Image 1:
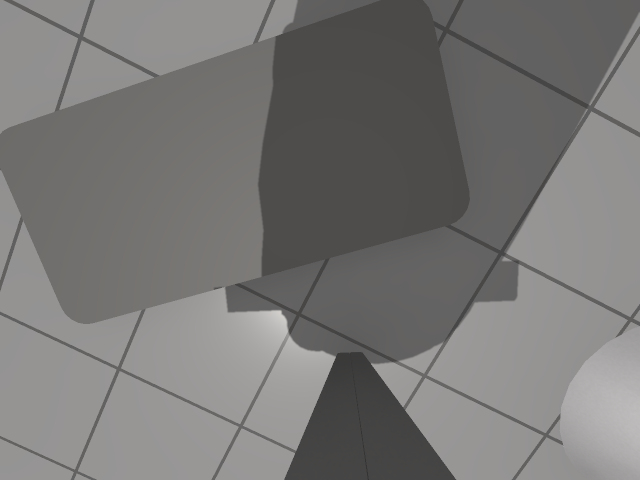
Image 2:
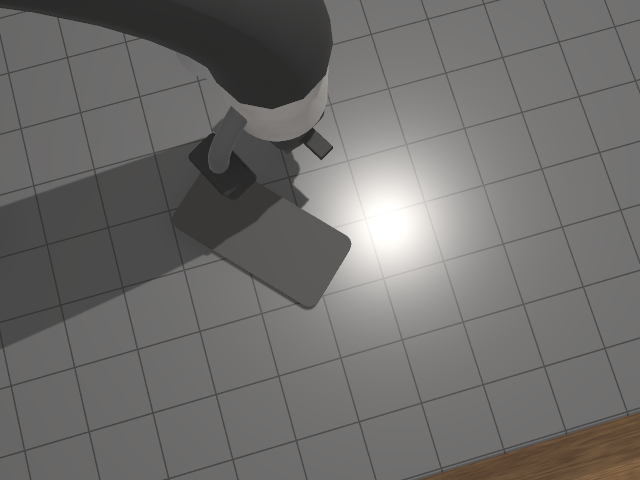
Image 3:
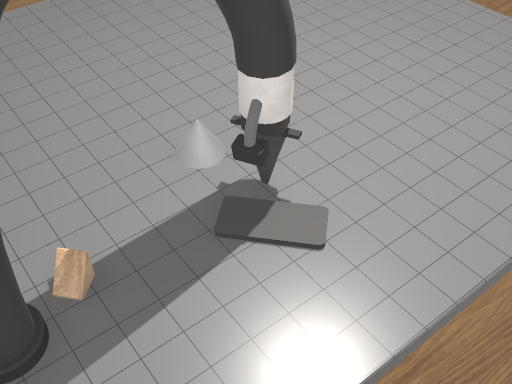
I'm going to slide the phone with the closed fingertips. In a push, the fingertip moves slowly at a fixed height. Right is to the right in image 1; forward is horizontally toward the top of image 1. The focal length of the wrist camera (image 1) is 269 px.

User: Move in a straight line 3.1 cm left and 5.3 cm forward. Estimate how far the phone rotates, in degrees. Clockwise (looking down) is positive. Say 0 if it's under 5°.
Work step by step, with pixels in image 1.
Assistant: The push goes from [349, 357] to [258, 209].
In image 1, it goes mostly up.
The center of mass is at [233, 177].
The push's line passes through the center of mass.
Pushing up, through the center of mass, slides it with almost no turn.
Answer: 0
